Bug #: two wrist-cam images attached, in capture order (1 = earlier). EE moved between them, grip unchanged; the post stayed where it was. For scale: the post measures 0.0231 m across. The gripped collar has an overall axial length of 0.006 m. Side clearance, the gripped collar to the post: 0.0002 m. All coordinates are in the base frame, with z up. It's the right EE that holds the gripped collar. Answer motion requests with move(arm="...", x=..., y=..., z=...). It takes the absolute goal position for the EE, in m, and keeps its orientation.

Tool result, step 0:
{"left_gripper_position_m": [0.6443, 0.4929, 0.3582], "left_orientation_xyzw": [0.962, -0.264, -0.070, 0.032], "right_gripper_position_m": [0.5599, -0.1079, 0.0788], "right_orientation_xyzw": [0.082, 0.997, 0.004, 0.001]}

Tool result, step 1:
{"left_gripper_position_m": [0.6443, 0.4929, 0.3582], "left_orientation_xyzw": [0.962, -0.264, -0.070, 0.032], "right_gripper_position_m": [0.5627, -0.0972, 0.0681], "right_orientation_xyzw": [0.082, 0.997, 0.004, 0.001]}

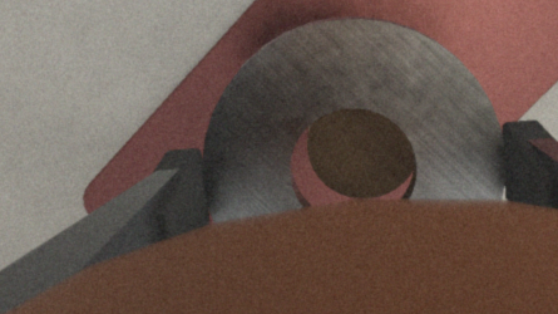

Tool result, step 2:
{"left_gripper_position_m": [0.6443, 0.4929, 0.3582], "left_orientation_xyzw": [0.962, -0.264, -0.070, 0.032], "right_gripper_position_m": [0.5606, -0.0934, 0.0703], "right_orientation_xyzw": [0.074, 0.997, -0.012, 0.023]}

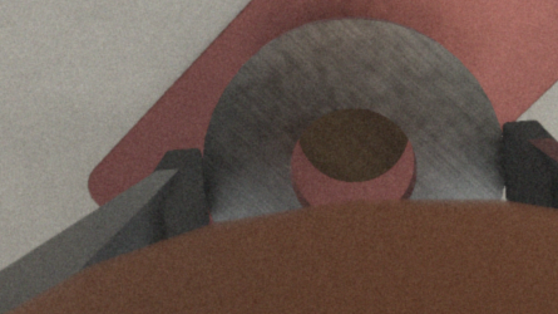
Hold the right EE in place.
move(arm="right", x=0.5606, y=-0.0934, z=0.0703)

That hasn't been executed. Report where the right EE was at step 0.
[0.5599, -0.1079, 0.0788]
